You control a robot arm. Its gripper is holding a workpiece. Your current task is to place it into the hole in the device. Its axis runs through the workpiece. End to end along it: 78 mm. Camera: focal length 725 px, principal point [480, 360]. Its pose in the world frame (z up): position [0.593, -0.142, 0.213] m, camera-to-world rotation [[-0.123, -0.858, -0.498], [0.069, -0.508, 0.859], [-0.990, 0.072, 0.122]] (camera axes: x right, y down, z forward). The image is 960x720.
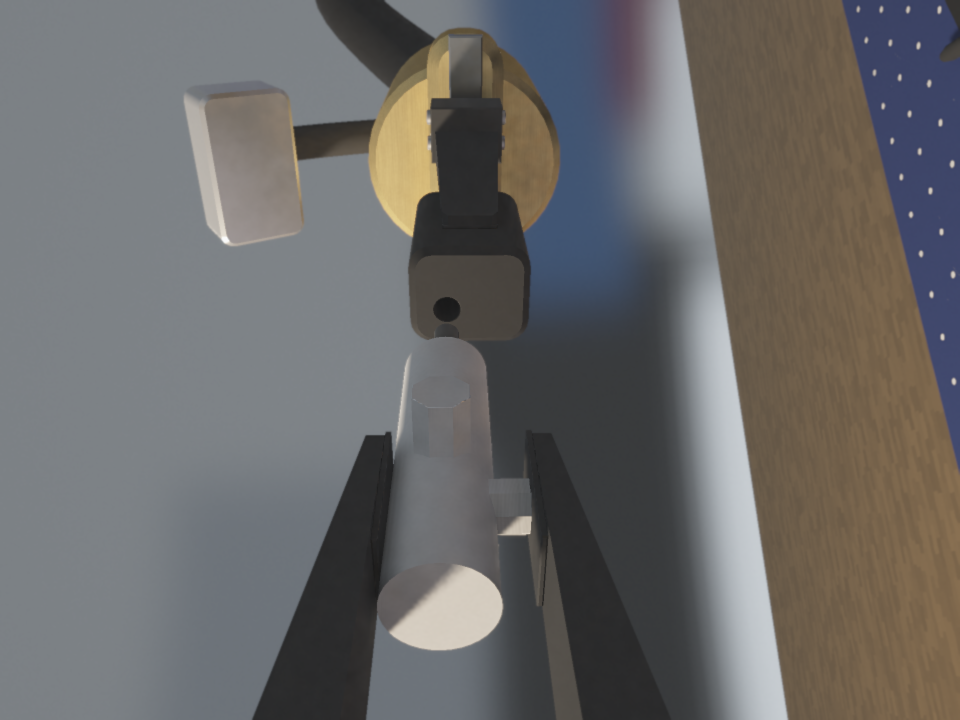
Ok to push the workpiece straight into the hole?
Yes. It's lined up and straight, so guide it straight in.

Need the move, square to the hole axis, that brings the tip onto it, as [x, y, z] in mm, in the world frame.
[-0.2, 0.0, 0.0]

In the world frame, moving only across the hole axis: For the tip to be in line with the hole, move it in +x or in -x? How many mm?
0.2 mm -x

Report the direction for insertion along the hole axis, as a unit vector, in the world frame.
[0.00, 1.00, 0.10]

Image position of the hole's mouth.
[447, 309]

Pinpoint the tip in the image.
[446, 334]

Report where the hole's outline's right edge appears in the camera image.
[460, 309]

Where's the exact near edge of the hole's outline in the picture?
[447, 297]

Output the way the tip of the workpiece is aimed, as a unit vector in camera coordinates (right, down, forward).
[-0.03, -0.50, 0.87]

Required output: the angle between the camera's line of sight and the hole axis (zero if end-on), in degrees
25.9

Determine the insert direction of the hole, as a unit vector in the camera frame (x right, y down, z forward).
[-0.03, -0.50, 0.87]

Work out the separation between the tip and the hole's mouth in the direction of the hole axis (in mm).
13.1

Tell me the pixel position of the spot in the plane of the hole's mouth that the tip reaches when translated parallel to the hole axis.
[447, 308]

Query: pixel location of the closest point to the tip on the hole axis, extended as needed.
[446, 334]
